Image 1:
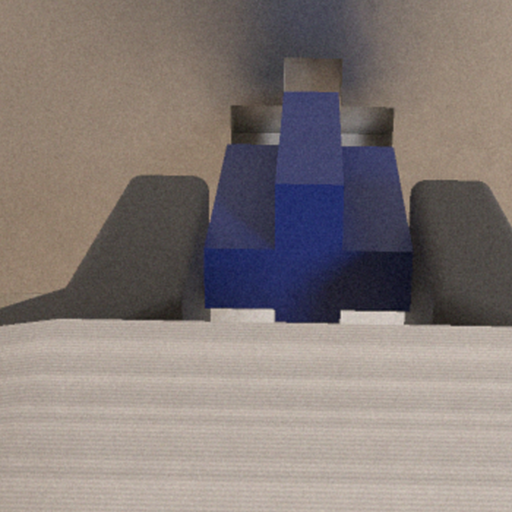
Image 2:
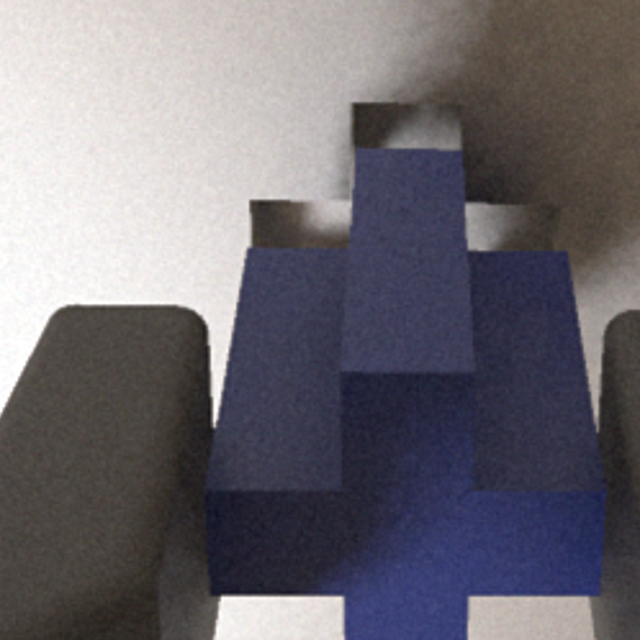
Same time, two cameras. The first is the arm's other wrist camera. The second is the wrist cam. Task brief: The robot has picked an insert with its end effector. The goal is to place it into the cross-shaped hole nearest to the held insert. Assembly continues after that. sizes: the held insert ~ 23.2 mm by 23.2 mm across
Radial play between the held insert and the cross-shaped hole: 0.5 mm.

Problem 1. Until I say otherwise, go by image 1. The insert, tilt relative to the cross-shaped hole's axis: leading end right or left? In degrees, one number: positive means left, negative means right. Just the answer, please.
-1
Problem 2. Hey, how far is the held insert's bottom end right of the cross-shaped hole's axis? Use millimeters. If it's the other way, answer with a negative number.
-0.4
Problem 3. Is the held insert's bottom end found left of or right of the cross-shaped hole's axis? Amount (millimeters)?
left, 0.4 mm
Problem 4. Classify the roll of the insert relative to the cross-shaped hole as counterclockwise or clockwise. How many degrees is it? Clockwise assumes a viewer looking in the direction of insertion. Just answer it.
0°
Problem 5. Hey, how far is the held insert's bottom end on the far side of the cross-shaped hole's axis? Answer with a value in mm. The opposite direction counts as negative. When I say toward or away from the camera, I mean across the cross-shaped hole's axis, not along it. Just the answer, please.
0.1
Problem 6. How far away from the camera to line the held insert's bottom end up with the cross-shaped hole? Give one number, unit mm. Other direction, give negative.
-0.1
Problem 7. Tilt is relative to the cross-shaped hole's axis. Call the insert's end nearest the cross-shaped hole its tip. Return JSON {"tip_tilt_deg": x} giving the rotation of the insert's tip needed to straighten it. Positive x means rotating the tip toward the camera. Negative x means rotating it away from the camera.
{"tip_tilt_deg": 9}
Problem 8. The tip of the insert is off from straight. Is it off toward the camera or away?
away
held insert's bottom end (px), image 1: (309, 170)
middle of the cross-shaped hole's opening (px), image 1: (312, 131)
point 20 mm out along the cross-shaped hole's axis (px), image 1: (313, 204)
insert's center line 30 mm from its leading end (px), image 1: (308, 268)
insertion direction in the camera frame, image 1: [-0.01, -0.45, 0.89]
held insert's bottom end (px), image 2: (408, 295)
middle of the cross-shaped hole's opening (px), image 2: (405, 254)
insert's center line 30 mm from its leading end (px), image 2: (406, 516)
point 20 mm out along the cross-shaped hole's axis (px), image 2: (399, 334)
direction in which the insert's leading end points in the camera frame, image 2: [-0.07, -0.49, 0.87]
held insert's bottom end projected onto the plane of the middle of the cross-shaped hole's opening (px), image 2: (410, 253)
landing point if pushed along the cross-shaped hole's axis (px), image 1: (309, 131)
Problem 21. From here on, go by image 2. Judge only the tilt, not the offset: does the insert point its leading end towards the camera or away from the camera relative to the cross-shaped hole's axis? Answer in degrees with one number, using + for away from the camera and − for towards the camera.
-9
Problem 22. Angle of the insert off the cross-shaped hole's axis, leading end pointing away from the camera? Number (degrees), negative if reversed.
-9
